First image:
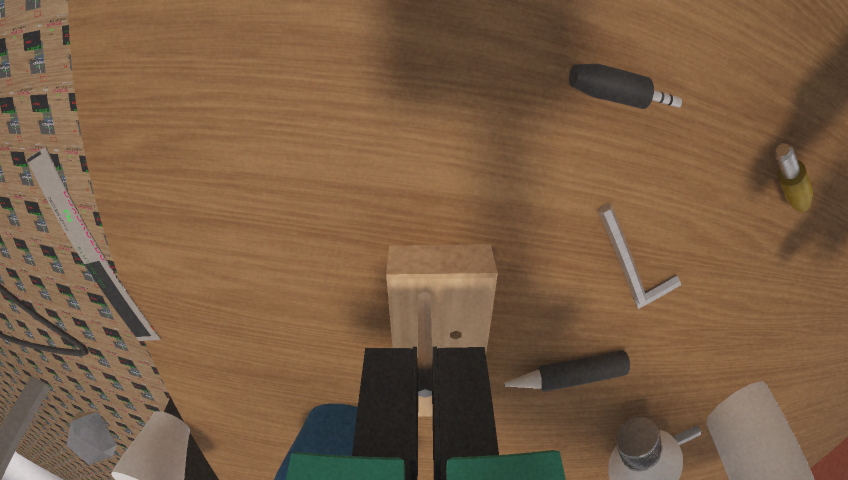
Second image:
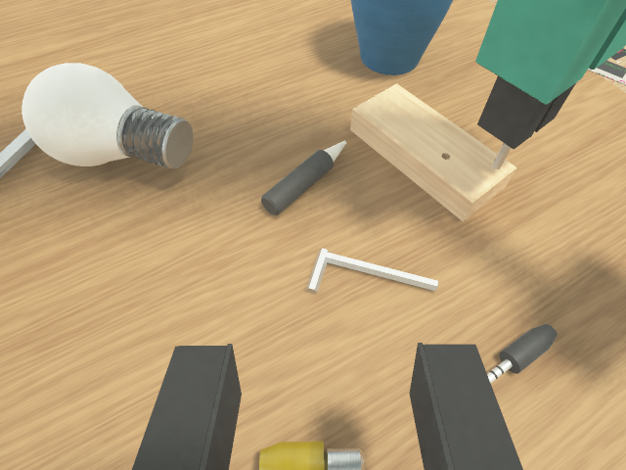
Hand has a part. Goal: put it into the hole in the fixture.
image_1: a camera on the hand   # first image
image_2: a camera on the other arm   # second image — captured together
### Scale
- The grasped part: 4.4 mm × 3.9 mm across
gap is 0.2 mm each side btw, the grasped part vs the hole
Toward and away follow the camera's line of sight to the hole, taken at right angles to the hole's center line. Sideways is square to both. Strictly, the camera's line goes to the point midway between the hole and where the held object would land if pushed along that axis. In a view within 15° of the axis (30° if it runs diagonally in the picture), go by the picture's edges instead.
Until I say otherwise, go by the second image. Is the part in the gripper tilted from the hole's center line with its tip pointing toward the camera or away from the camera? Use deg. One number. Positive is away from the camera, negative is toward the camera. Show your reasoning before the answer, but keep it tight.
If it were straight, the part would be seen about 47° from end-on
It's seen about 47° from end-on
Its back end leans 47 - 47 = 0°
So: 0
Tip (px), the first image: (424, 296)
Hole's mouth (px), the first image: (455, 335)
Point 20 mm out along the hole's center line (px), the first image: (459, 380)
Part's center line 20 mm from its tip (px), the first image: (424, 344)
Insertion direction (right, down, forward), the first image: [0.01, -0.56, 0.83]
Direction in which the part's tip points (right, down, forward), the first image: [0.01, -0.56, 0.83]
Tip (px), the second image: (495, 166)
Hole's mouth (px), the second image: (445, 156)
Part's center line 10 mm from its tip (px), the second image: (503, 152)
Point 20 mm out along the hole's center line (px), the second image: (457, 126)
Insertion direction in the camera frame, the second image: [-0.01, 0.56, 0.83]
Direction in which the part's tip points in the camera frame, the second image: [-0.01, 0.56, 0.83]
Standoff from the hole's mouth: 2.9 mm
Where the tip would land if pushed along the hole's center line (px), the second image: (493, 170)
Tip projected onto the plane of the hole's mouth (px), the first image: (424, 290)

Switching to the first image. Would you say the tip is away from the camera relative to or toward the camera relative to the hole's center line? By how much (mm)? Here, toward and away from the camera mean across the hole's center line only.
22.2 mm toward

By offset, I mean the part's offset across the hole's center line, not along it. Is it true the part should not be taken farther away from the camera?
No
